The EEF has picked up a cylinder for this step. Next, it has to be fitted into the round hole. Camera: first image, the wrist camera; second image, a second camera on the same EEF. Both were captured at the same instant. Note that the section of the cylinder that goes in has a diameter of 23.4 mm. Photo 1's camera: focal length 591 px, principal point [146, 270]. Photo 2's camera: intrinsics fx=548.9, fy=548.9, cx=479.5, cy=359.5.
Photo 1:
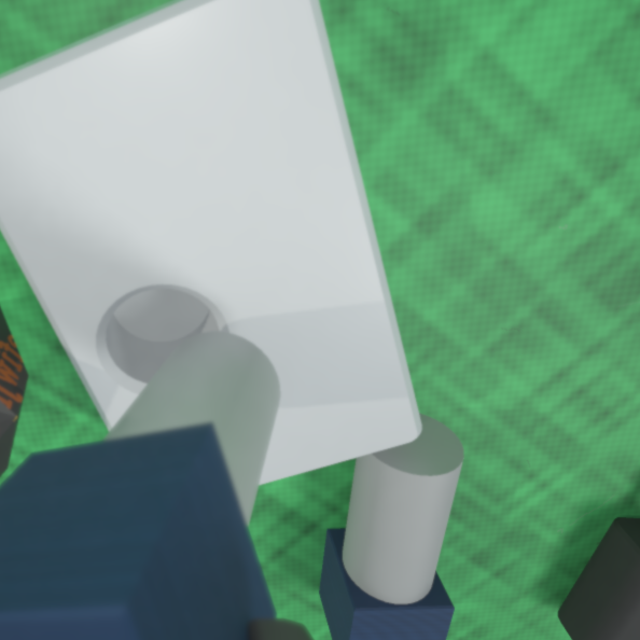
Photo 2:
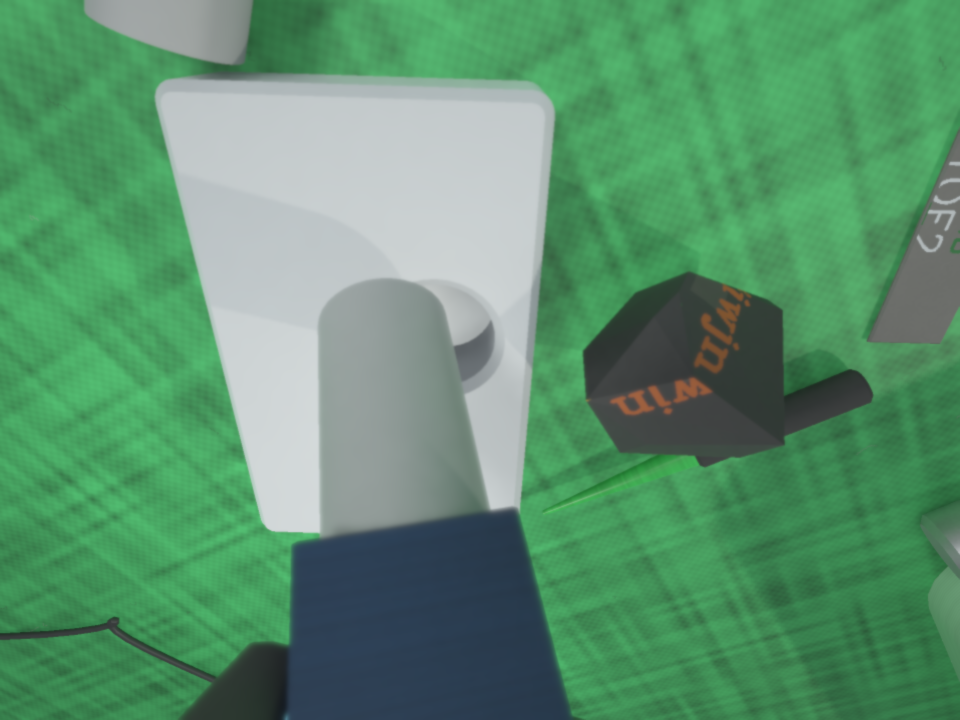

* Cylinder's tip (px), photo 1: [220, 387]
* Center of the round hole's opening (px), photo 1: [162, 344]
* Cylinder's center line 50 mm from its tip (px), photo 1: [136, 555]
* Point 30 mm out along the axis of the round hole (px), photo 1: [167, 444]
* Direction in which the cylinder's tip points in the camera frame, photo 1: [0.32, -0.22, 0.92]
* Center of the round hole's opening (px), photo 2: [436, 342]
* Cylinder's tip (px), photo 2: [383, 327]
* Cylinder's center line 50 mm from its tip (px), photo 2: [417, 606]
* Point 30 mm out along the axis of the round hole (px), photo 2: [420, 434]
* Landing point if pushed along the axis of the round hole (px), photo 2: [391, 305]
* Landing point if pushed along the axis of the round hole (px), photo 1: [215, 361]

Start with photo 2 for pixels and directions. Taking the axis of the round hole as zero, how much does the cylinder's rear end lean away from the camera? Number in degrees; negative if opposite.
14.3

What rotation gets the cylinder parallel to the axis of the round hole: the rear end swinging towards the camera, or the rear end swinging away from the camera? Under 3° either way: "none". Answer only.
Towards

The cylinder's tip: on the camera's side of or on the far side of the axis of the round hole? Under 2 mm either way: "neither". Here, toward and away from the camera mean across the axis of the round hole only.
Camera's side

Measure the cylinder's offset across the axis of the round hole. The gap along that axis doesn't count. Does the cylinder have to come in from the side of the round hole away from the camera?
No

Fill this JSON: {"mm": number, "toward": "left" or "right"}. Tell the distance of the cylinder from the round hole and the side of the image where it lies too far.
{"mm": 11, "toward": "left"}

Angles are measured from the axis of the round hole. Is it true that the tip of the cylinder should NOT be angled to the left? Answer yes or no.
yes
